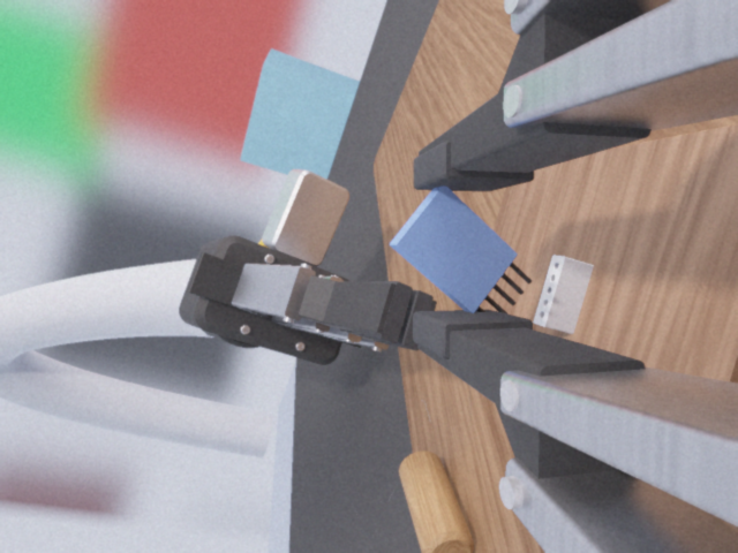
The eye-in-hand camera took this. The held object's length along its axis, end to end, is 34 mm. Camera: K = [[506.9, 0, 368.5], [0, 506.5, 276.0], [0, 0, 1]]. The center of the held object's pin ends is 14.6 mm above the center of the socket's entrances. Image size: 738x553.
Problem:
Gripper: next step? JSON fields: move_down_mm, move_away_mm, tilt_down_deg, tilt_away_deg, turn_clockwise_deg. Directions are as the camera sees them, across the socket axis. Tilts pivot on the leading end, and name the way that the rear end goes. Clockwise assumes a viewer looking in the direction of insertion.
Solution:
{"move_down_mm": -5.8, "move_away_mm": 9.0, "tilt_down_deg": 25, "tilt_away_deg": 0, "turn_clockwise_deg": 4}
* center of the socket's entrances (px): (548, 290)
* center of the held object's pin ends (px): (514, 303)
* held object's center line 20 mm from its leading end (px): (458, 253)
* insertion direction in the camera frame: [0.93, 0.25, 0.26]
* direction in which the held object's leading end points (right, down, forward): [0.74, 0.62, 0.26]
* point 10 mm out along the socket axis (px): (517, 281)
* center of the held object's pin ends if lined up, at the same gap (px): (502, 277)
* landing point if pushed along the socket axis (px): (562, 317)
